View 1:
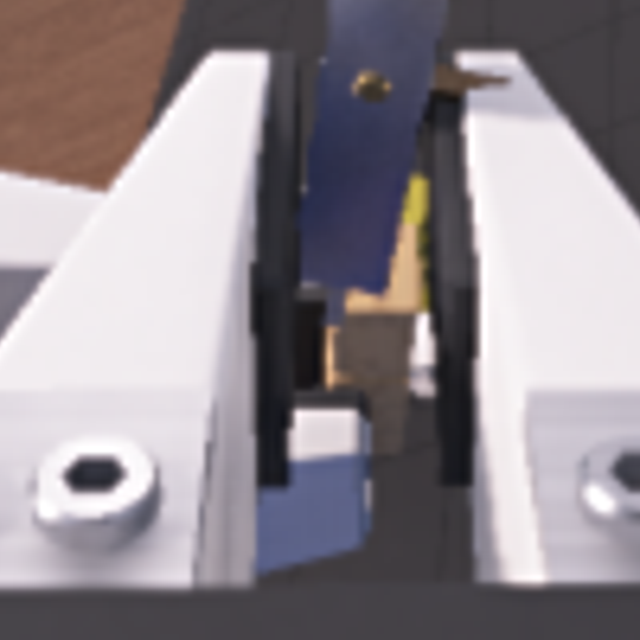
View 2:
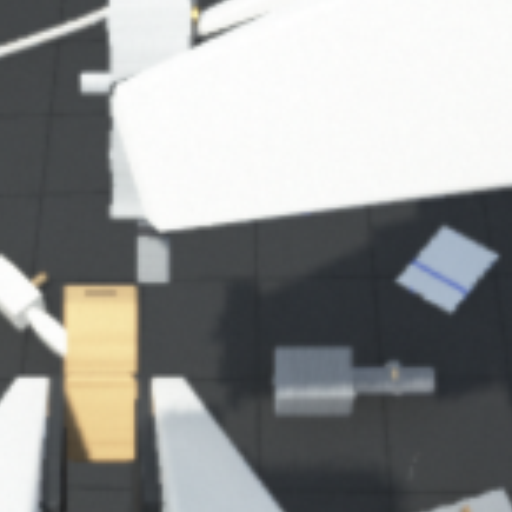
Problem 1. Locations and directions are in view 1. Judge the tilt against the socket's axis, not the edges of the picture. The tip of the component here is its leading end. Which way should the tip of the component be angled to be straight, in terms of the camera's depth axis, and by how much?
Away from the camera, 2°

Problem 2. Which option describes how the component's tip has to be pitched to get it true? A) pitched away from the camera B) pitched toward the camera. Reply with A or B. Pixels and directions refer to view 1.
A

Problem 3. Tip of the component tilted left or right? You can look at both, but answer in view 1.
Left

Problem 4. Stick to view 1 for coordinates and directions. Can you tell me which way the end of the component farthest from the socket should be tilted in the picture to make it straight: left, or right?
Left

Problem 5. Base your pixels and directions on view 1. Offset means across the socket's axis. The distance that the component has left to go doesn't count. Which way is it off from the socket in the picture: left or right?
Left

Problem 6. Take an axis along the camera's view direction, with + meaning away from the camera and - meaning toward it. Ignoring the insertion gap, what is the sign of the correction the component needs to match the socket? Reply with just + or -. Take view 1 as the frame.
+

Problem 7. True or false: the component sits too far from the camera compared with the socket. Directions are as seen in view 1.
False
